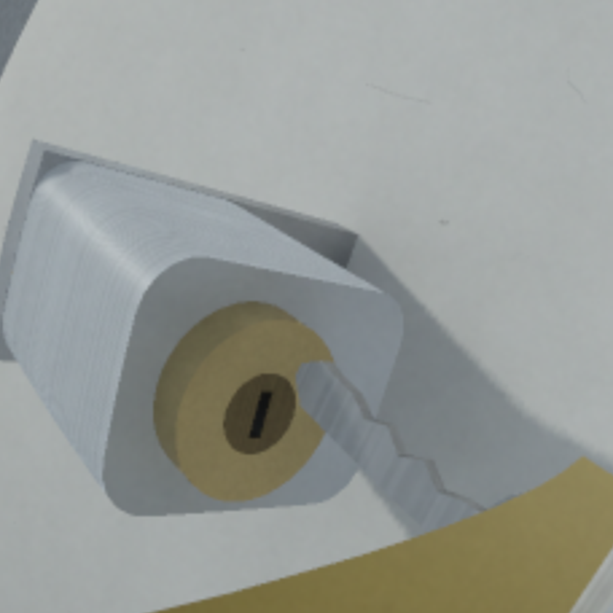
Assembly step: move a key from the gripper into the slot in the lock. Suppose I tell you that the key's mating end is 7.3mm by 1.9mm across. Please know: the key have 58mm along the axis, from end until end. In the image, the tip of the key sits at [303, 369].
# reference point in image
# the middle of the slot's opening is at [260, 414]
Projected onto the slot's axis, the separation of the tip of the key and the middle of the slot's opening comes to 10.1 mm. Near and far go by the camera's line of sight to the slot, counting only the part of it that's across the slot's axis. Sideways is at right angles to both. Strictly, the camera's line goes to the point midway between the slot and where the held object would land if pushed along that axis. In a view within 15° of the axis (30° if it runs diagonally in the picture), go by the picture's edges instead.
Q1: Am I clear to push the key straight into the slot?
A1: Not yet. Tilt the key's rear end 7° toward the top of the picture and 10° to the near side, pivoting on its leading end. Shift the key 9 mm toward the bottom of the picture and 8 mm to the far side. Then guide it straight in.
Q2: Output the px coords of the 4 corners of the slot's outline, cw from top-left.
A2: [261, 390], [273, 391], [260, 437], [248, 437]
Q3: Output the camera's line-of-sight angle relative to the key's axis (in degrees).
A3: 54
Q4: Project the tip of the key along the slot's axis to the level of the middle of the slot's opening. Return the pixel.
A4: [265, 341]
